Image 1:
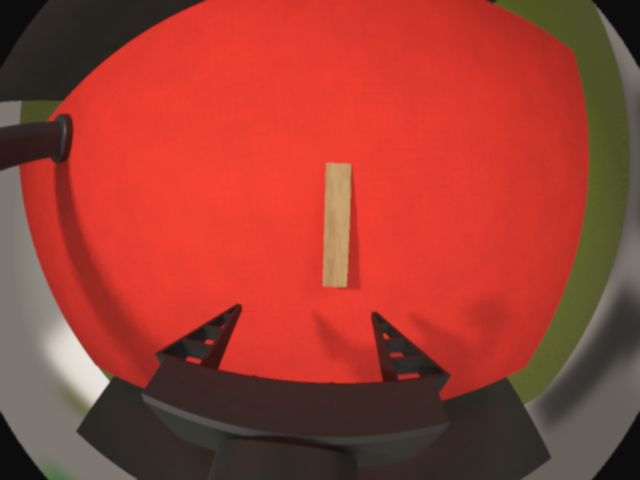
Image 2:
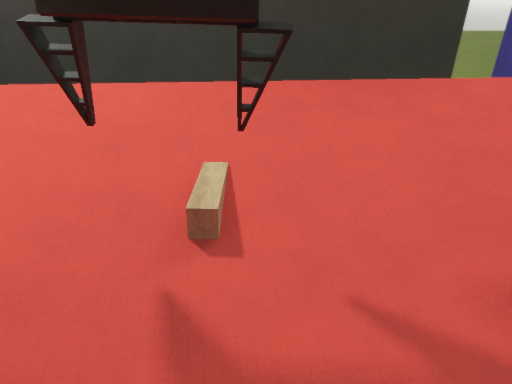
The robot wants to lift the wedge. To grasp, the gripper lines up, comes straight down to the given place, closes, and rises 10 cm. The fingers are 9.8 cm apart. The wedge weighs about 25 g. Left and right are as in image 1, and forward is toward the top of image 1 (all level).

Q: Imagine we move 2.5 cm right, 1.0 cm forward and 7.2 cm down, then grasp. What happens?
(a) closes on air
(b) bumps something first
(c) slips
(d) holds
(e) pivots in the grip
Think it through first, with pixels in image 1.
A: Open fingertips: (287, 257) and (383, 261)
Their height above the table: 1.4 cm
Way in: clear.
The fingers overlap it by 1.0 cm from their tips.
Width at the pads: 2.2 cm
Once gripped, the pads press on it head-on.
Weight: about 25 g
Center of mass: (335, 239), 1.9 cm horizontally from the middle of where it's gripped
The pads can hold that.
Answer: d

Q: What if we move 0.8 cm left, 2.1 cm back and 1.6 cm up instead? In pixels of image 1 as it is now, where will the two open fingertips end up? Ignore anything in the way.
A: (231, 338) and (360, 348)

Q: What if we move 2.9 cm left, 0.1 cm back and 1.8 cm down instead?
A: (218, 292) and (332, 302)

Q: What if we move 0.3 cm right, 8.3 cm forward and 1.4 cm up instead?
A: (220, 201) and (395, 207)

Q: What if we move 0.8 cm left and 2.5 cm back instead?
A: (238, 329) and (357, 338)
